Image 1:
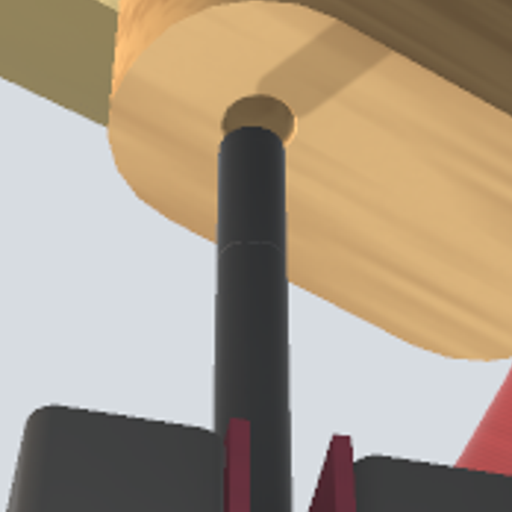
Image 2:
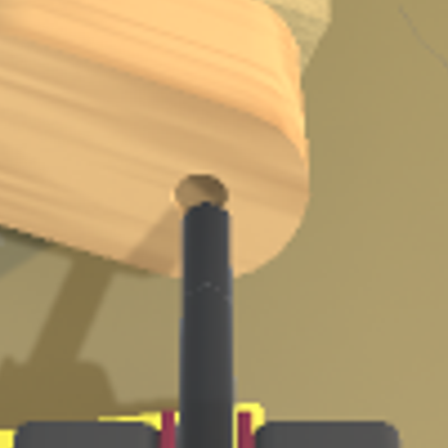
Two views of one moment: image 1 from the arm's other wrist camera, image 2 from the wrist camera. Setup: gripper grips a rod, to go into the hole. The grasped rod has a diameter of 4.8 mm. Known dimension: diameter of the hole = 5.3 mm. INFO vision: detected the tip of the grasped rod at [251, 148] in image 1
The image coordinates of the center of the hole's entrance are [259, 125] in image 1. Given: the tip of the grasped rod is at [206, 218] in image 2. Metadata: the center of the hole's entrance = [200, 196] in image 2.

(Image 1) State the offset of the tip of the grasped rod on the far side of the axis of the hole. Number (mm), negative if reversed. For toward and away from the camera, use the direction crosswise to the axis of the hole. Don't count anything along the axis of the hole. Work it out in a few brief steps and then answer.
Image 1: leading end at [251, 148], hole at [259, 125]
Image 2: leading end at [206, 218], hole at [200, 196]
Let g be the gap along the axis, d the offset away from image 1's camera, and s the offset to the right in image 1
s ≈ -0.6 mm
In image 1 it looks 1.7 mm out along the axis: 0.61 g + 0.79 d = 1.7
In image 2 it looks 2.2 mm out along the axis: 0.62 g - 0.77 d + 0.17 s = 2.2
Solving: g = 3.3 mm, d = -0.4 mm
Answer: -0.4

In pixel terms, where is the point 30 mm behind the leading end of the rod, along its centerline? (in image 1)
[251, 463]

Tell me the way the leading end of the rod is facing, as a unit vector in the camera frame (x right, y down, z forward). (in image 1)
[0.01, -0.49, 0.87]

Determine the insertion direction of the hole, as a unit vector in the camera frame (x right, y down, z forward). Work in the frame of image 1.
[0.01, -0.49, 0.87]

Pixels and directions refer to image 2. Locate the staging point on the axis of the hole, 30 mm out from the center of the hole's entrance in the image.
[199, 418]

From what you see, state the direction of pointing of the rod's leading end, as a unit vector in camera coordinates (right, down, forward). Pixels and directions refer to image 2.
[0.01, -0.49, 0.87]

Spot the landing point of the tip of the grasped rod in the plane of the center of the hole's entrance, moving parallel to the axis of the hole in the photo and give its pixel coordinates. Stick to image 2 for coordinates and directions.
[206, 198]

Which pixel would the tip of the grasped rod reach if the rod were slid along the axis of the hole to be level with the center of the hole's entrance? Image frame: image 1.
[251, 120]

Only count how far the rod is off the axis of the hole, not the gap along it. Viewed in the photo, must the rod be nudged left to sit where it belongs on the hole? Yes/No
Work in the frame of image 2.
Yes
